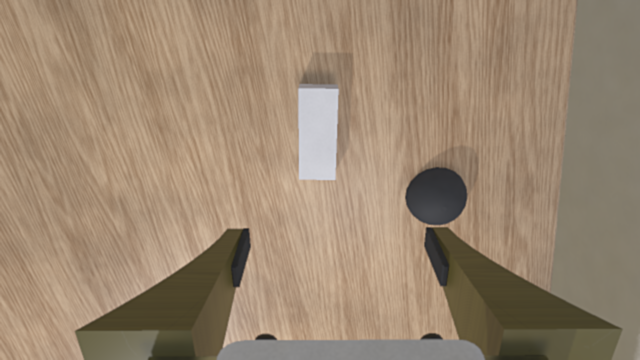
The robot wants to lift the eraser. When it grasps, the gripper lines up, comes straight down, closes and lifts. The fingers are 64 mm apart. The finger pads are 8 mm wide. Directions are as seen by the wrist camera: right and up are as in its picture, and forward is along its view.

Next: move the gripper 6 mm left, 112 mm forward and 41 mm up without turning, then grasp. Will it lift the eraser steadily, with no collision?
Yes.

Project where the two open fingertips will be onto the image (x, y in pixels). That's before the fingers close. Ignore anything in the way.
[269, 148] and [370, 148]

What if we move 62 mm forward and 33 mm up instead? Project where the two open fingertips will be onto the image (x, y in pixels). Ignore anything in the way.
[270, 156] and [394, 155]

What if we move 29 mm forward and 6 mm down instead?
[261, 241] and [408, 240]

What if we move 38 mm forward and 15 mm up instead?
[264, 193] and [403, 192]

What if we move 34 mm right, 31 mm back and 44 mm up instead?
[348, 103] and [566, 101]

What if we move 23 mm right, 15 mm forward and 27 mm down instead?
[312, 298] and [471, 297]

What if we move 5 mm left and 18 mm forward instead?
[245, 231] and [401, 230]

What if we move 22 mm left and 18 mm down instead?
[189, 286] and [363, 285]
